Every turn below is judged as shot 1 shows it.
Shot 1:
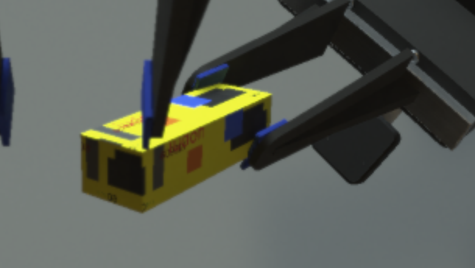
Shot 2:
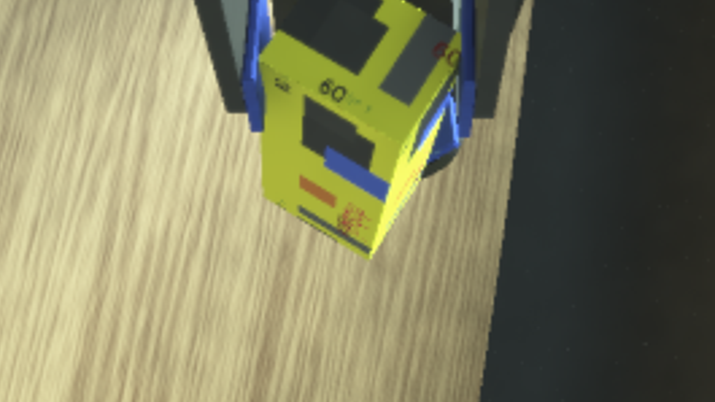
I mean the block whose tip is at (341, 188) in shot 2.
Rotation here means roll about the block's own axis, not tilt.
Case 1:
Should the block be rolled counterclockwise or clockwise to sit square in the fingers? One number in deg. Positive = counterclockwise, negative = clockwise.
-29
